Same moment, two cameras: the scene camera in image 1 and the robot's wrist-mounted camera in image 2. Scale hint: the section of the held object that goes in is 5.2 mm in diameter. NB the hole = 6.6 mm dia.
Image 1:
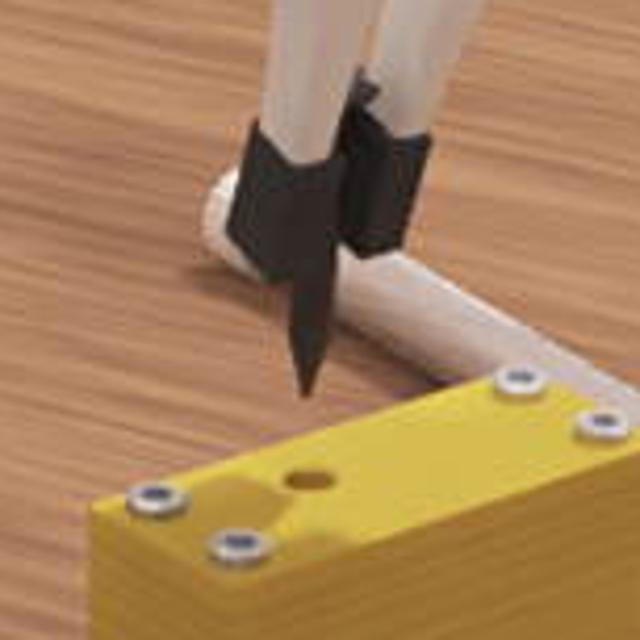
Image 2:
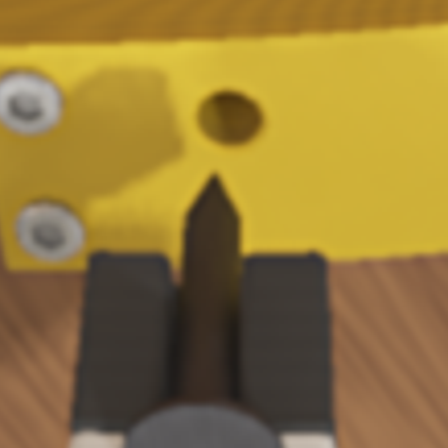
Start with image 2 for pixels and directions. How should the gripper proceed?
Move the held object 0.8 mm right. Then push it straight in.
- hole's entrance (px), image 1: (308, 477)
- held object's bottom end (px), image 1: (305, 398)
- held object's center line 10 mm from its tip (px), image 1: (311, 319)
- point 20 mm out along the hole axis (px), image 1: (312, 318)
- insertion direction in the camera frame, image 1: [-0.06, 0.89, 0.44]
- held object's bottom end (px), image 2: (214, 174)
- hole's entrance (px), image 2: (228, 121)
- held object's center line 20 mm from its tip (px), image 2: (209, 304)
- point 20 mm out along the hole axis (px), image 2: (217, 231)
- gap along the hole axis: 10.2 mm
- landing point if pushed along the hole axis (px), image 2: (220, 121)
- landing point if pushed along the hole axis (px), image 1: (303, 478)
